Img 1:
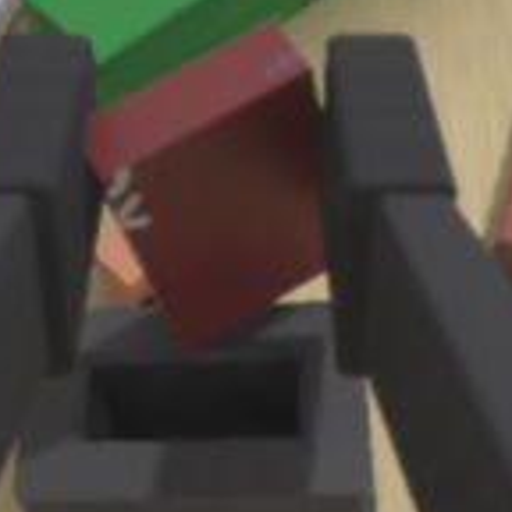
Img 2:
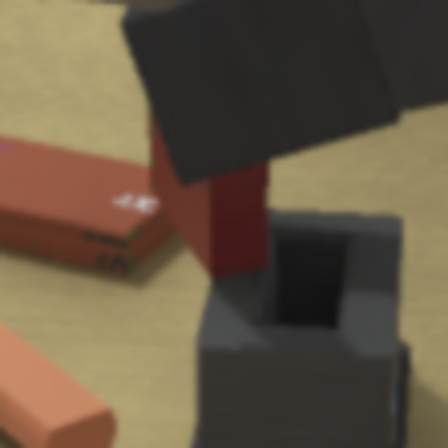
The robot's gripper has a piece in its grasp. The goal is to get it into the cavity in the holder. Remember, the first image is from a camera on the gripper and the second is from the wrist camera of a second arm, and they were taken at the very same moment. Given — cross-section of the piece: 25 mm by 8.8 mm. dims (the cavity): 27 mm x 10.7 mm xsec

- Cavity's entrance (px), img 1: (191, 396)
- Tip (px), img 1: (254, 280)
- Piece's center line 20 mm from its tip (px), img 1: (224, 195)
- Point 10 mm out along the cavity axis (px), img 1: (182, 358)
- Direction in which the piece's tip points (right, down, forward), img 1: [0.19, 0.60, 0.78]
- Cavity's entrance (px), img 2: (305, 276)
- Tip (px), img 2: (207, 227)
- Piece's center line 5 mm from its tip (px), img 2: (207, 198)
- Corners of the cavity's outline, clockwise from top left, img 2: (276, 232), (349, 235), (338, 325), (258, 321)
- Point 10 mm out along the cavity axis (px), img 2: (307, 212)
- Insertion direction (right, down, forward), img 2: [0.00, 0.89, 0.45]
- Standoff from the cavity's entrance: 2.8 mm
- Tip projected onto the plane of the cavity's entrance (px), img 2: (207, 245)
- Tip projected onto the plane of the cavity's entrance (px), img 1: (255, 291)
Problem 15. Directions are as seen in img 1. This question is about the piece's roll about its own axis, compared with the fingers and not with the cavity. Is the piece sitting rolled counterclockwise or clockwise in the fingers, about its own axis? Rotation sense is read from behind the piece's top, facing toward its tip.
Counterclockwise
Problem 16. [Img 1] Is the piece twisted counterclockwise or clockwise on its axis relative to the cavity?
Counterclockwise
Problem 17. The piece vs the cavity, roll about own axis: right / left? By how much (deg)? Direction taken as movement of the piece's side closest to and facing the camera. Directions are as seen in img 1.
28° right
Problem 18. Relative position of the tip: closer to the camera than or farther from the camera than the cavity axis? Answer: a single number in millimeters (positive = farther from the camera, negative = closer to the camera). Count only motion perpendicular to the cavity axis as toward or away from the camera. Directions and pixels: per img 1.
+13.6
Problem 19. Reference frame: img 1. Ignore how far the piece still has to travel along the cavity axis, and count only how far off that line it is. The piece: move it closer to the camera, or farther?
Closer
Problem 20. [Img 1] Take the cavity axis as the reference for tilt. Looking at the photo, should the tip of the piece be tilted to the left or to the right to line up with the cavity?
To the left.
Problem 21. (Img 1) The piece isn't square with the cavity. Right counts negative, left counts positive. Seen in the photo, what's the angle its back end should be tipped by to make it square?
-7°
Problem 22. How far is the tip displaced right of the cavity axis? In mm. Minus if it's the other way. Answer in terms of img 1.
+10.3
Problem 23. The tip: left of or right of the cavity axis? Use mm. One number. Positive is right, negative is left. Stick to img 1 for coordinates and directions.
+10.3
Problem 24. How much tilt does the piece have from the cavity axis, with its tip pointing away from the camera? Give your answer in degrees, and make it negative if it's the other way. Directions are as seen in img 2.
+7
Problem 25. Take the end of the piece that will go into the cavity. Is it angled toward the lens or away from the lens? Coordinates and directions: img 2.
Away from the lens
